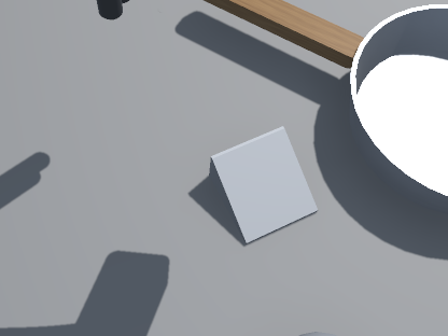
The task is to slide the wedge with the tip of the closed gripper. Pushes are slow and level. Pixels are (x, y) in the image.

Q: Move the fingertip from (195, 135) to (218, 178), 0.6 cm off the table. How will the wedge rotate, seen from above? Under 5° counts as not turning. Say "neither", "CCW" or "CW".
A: CCW

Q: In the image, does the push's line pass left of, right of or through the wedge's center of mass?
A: Left of it

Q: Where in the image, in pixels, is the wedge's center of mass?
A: (258, 177)

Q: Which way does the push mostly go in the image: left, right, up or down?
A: down
